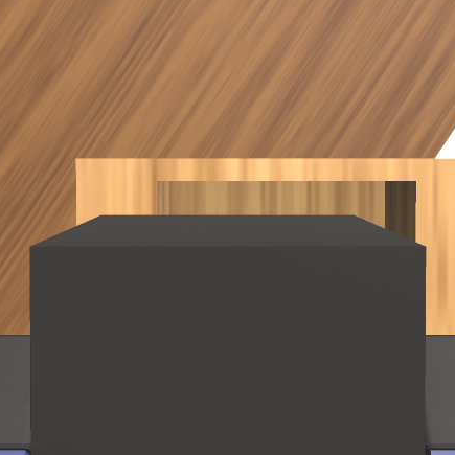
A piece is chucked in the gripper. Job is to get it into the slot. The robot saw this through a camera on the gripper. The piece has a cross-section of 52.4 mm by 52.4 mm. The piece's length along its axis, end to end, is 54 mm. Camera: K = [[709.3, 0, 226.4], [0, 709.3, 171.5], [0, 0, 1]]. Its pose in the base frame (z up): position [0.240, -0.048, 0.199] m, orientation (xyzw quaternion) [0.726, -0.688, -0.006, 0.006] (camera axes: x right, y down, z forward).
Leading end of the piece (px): (227,340)
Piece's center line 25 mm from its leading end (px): (227,376)
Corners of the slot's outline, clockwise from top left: (157,180), (416,180), (414,437), (157,437)
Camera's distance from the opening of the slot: 16.4 cm
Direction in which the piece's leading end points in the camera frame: [0.00, -0.02, 1.00]
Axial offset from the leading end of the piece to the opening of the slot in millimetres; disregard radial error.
Unclear from nearly end-on: roughly 2 to 19 mm. A look from the side would help.
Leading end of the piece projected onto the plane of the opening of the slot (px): (227,325)
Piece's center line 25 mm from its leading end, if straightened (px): (227,376)
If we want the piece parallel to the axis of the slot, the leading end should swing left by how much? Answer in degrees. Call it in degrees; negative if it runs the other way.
0
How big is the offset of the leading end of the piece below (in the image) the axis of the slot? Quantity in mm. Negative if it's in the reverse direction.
3.7
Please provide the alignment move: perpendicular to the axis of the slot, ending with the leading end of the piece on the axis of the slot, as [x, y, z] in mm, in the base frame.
[4.4, -13.2, 0.0]
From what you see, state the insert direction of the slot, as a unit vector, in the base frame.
[0.00, 0.00, -1.00]
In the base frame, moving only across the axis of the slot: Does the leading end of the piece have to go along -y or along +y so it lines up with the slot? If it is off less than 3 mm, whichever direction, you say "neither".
-y
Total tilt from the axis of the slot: 0°
